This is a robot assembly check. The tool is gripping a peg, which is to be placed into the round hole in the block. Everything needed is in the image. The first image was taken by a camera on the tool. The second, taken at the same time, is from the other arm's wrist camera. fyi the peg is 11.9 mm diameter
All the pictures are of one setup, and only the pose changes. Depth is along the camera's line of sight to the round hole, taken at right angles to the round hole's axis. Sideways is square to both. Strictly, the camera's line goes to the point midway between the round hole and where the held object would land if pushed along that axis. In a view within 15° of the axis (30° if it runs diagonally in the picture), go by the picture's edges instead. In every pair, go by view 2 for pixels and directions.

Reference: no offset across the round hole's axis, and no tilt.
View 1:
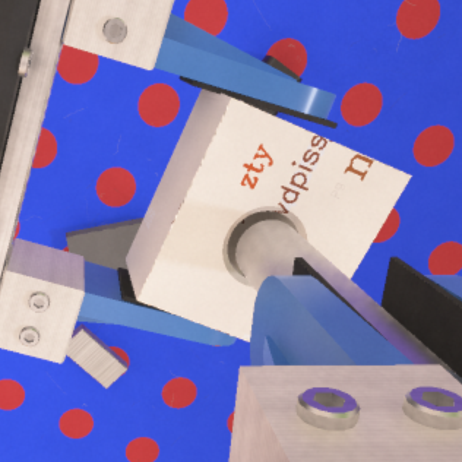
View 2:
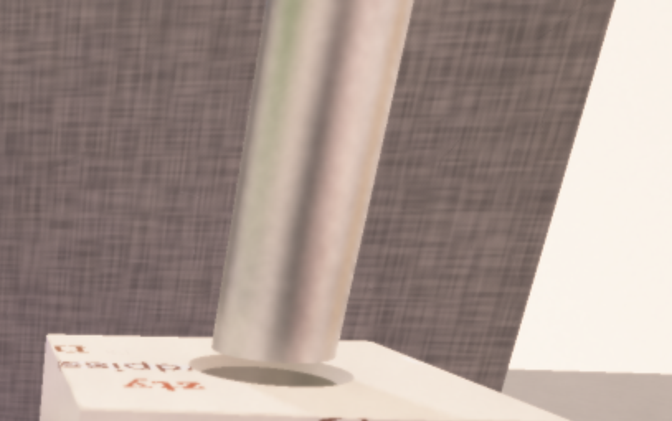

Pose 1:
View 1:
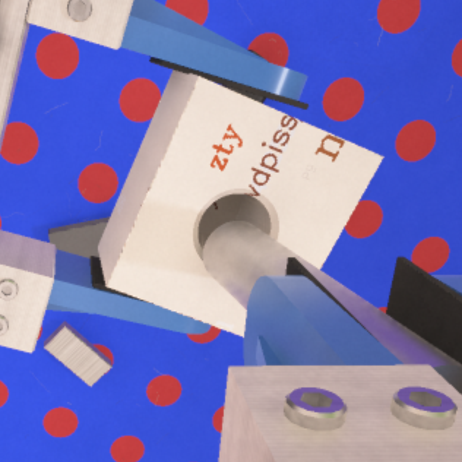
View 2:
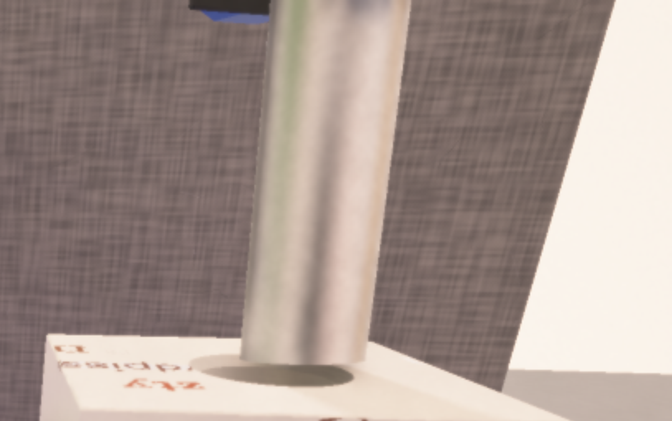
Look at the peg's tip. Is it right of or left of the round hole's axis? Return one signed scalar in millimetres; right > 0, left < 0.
+3
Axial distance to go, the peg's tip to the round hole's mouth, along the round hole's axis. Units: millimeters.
1 mm

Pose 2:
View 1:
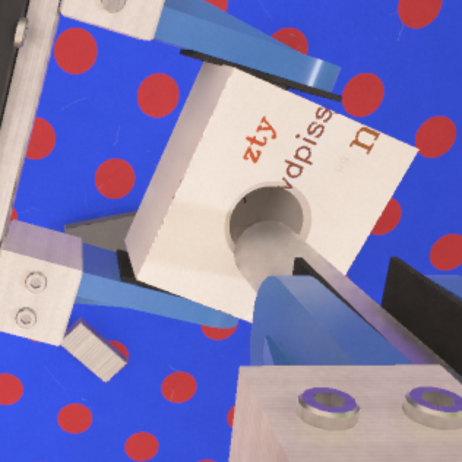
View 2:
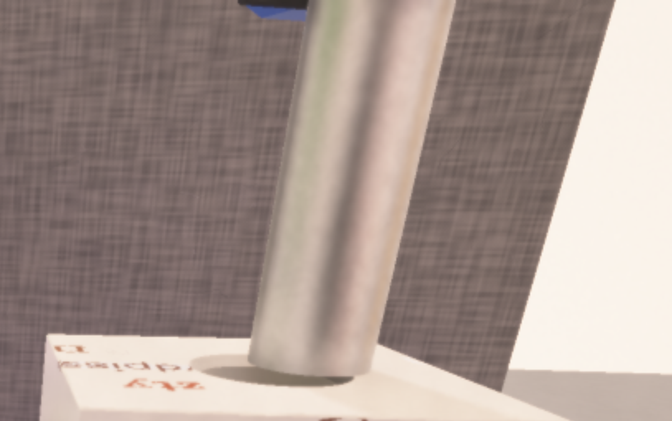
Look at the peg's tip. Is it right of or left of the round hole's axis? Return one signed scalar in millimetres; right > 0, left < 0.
+4
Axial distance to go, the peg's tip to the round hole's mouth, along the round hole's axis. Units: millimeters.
0 mm

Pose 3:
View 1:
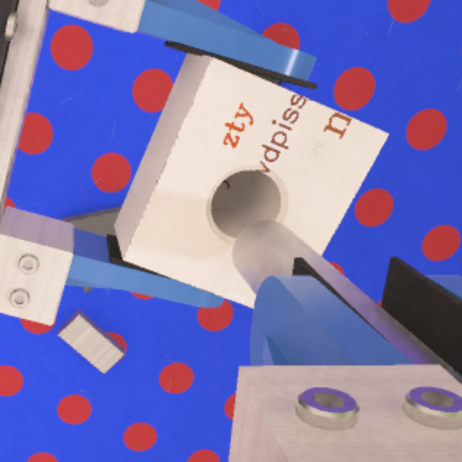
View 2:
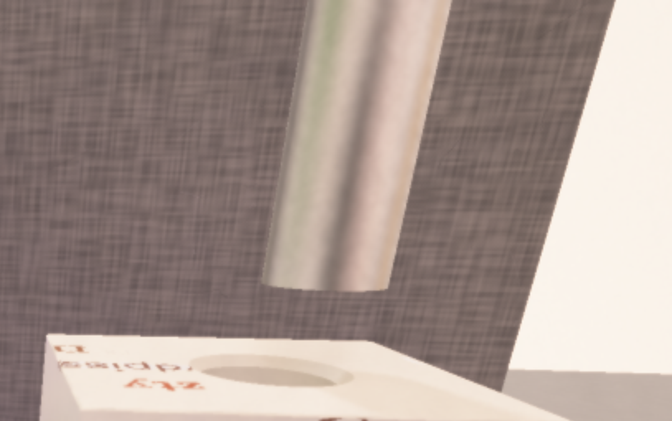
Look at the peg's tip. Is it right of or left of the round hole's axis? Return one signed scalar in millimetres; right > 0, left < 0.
+4
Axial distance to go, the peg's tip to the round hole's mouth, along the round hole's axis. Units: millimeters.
8 mm

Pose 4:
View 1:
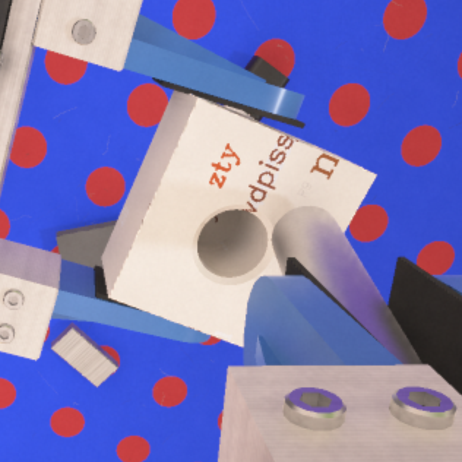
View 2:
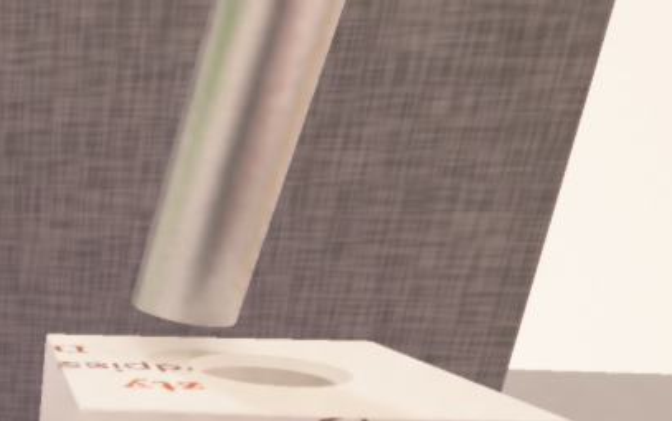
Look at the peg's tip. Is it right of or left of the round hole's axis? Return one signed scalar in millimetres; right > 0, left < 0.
-10
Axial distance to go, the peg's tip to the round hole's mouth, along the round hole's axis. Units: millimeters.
4 mm
